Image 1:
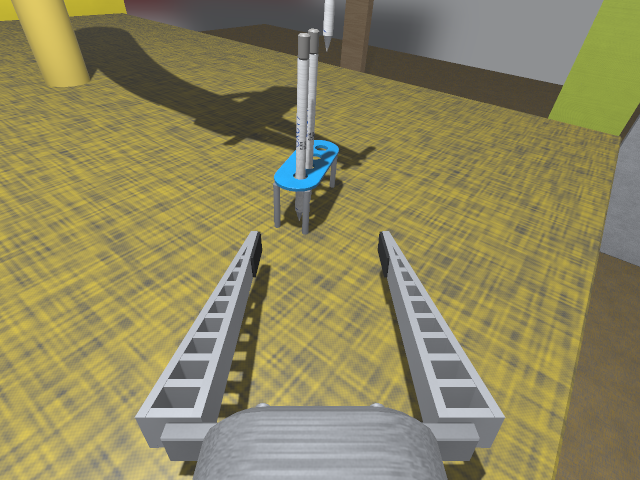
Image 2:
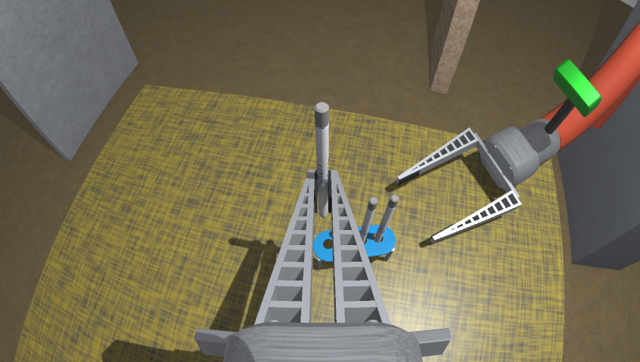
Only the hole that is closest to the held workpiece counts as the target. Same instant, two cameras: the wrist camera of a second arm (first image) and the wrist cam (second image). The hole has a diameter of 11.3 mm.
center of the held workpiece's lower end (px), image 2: (323, 218)
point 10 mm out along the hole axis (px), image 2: (328, 240)

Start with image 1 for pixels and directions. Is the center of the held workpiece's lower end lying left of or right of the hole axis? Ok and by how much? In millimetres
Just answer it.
left, 0.8 mm
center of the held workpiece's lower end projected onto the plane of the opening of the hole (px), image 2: (323, 246)
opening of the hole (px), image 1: (321, 147)
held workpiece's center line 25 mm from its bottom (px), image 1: (329, 12)
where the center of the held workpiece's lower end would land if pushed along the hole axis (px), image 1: (320, 144)
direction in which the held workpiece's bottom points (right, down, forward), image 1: [-0.06, 0.78, 0.63]

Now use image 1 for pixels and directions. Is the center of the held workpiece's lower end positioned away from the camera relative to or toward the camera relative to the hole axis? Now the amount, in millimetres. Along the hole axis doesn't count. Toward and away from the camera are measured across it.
away, 5.9 mm

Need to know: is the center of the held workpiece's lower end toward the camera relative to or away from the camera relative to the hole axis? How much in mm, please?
away, 5.9 mm
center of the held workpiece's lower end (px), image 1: (326, 51)
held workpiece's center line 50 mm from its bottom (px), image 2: (322, 190)
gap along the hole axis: 74.1 mm
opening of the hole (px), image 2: (328, 243)
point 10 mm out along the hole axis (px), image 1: (322, 136)

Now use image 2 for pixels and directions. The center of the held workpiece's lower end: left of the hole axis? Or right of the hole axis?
left
